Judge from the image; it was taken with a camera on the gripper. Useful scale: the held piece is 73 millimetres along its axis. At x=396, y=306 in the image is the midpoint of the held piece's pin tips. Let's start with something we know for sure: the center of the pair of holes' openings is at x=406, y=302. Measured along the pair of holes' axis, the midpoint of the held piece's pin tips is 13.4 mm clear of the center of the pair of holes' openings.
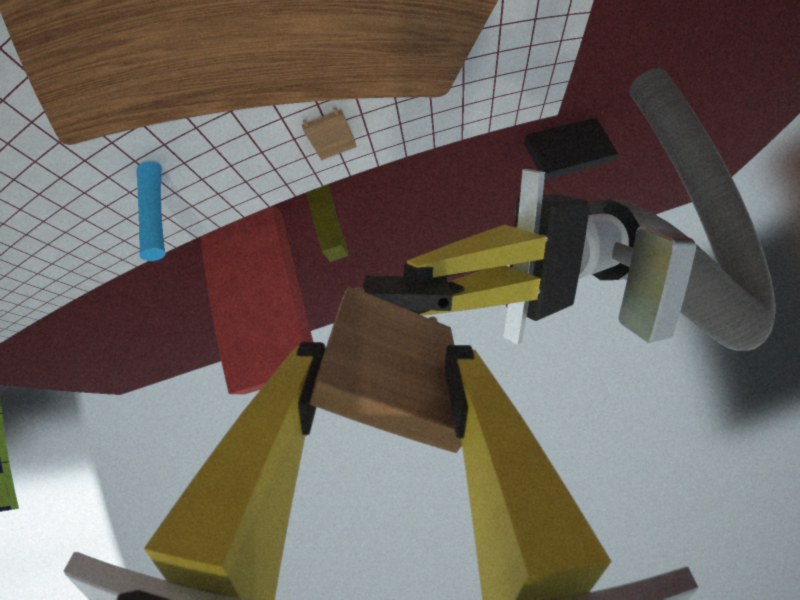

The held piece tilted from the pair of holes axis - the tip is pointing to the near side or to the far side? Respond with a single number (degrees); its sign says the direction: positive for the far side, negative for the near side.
-1
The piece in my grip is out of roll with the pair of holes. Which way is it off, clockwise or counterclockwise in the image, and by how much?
Clockwise, by 22°.
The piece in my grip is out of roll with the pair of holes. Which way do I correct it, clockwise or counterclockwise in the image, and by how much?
Counterclockwise, by 22°.
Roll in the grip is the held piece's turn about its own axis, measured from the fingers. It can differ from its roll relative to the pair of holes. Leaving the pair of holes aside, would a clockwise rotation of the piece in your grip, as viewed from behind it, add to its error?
Yes
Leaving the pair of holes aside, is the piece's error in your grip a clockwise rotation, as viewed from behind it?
Yes
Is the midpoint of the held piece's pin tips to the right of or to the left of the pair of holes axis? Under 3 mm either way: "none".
left
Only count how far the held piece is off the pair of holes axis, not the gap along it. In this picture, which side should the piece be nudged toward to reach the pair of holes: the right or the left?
It should be nudged toward the right.
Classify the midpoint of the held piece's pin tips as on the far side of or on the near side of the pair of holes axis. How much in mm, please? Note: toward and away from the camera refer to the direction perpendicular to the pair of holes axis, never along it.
near side, 4 mm
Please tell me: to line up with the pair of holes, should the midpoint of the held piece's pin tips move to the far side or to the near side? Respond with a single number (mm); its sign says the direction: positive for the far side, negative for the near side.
4
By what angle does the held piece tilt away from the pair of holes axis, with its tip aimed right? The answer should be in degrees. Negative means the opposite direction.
1
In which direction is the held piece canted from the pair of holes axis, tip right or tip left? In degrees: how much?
right, 1°
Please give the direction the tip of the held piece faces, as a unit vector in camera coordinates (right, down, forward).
[0.01, -0.41, 0.91]
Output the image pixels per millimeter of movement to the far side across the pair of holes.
2.0
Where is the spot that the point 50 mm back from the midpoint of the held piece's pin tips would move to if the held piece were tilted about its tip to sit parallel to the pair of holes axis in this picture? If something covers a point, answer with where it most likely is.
x=396, y=371
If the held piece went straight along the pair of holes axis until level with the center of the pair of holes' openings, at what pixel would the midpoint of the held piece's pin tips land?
x=396, y=293
